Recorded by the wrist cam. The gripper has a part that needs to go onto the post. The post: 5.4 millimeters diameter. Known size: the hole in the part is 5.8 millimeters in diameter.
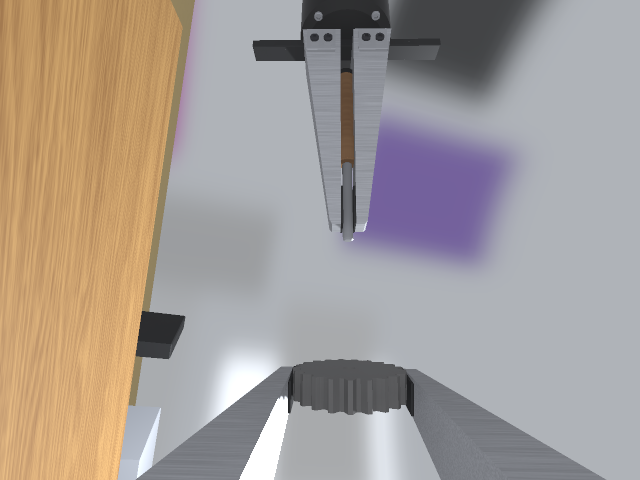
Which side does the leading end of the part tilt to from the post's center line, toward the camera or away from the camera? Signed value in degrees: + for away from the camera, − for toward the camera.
-11
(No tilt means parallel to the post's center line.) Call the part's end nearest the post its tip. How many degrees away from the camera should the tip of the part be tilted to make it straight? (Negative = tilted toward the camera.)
11°
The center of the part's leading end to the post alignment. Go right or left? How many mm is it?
Right, 0.4 mm
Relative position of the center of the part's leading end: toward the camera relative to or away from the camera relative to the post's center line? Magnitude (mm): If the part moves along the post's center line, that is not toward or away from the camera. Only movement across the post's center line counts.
Away, 1.2 mm
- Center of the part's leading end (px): (348, 368)
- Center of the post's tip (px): (348, 240)
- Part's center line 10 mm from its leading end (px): (349, 391)
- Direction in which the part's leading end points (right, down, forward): [0.01, -0.98, 0.18]
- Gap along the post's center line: 61.1 mm
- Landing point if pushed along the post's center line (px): (347, 241)
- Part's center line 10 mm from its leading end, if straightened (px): (349, 392)
